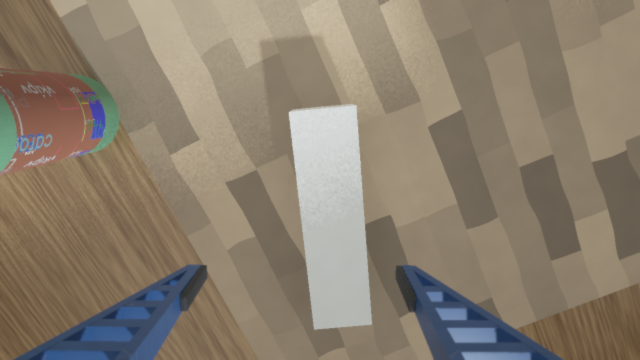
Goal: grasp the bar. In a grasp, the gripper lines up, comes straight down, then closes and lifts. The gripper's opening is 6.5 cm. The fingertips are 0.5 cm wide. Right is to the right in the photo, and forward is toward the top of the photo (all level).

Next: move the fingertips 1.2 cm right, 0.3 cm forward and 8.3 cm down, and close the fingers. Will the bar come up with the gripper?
No.
